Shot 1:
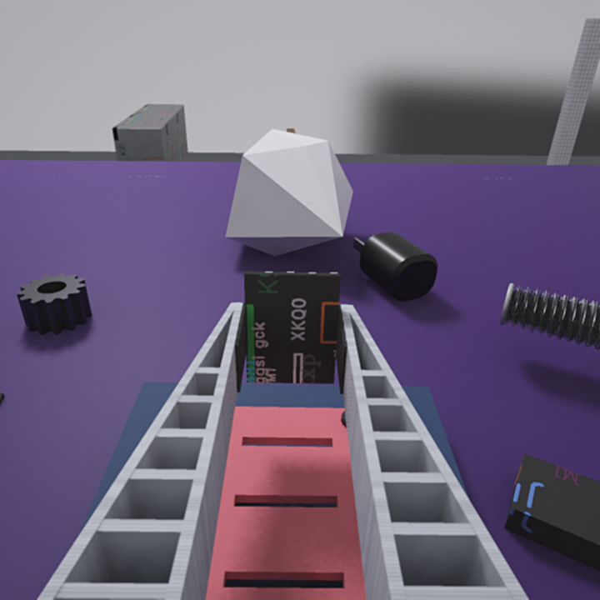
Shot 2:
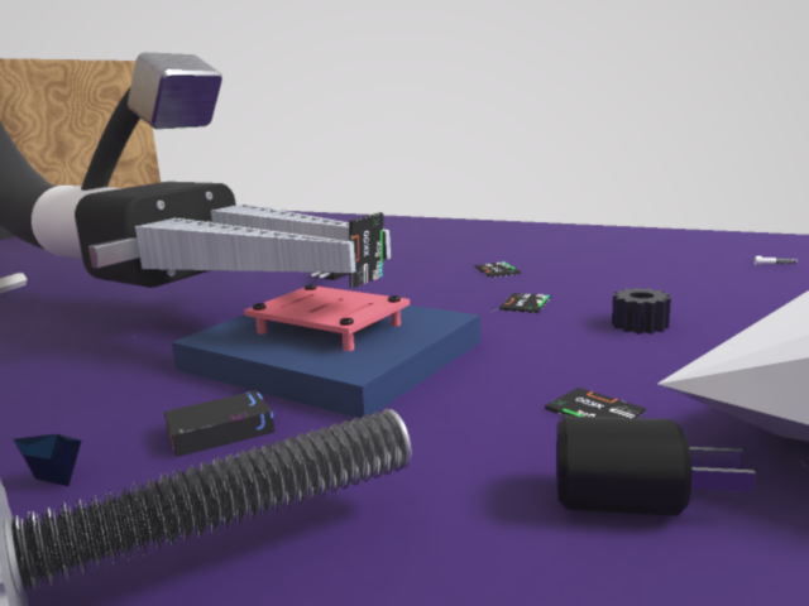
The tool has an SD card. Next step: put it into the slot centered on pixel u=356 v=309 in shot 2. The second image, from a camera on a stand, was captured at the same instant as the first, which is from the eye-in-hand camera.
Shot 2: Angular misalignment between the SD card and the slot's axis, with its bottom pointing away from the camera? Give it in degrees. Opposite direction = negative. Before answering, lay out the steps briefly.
If it were straight, the SD card would be seen about 75° from end-on
It's seen about 72° from end-on
Its upper end leans 75 - 72 = 3° closer to the camera, so its bottom points farther from the camera
Answer: 3
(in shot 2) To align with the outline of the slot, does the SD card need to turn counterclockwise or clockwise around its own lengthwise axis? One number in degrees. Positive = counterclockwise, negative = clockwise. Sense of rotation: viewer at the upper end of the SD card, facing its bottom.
0
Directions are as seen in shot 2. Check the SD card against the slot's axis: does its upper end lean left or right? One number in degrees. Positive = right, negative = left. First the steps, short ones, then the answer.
Bottom at (366, 282)
30 mm back along its center line: (366, 220)
If it were straight, that would be at (362, 220)
The difference has a component of 4.6 px right
At about 2.15 px/mm, that's 4.6 / 2.15 = 2.1 mm
Its upper end leans asin(2.1 / 30) = 4° that way, so its bottom points left
Answer: 4
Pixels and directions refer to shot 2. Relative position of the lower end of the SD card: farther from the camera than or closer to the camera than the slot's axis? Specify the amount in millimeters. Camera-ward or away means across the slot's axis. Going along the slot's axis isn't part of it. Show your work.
Shot 2: bottom at (366, 282), slot at (356, 309)
Shot 1: bottom at (290, 381), slot at (287, 441)
Let g be the gap along the axis, d the offset away from shot 2's camera, and s the offset to the right in shot 2
s ≈ 5.7 mm
In shot 2 it looks 13.0 mm out along the axis: 0.96 g + 0.29 d = 13.0
In shot 1 it looks 0.6 mm across the axis (right is positive): -0.79 d - 0.61 s = 0.6
Solving: g = 15.1 mm, d = -5.2 mm
Answer: 5.2 mm closer
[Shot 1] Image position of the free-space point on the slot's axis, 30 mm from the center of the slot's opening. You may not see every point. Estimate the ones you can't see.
(288, 353)
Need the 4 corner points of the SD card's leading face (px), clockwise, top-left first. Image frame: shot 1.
(247, 378), (333, 380), (334, 384), (246, 382)
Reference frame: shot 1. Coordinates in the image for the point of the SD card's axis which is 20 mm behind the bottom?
(291, 316)
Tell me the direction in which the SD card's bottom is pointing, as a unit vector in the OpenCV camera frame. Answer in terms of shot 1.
[-0.02, 0.91, 0.41]
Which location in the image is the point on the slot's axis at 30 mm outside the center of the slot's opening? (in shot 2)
(352, 250)
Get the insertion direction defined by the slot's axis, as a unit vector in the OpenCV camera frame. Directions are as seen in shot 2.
[0.05, 0.95, 0.29]
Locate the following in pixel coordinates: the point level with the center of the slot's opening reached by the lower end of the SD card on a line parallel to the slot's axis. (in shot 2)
(368, 312)
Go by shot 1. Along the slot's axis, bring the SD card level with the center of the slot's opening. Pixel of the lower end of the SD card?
(289, 422)
